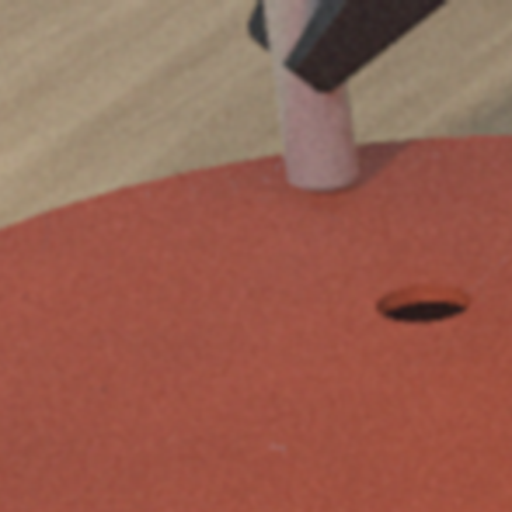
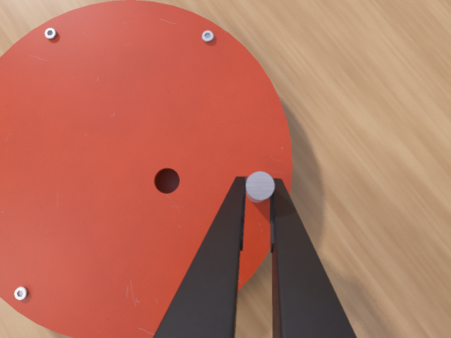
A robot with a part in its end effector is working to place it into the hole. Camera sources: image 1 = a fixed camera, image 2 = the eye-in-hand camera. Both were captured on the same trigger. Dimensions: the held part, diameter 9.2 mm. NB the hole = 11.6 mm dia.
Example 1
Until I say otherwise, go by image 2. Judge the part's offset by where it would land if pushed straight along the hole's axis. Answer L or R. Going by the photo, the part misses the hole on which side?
R

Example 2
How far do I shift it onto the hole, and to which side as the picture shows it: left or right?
40.3 mm to the left

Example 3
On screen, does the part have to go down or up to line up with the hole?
Up
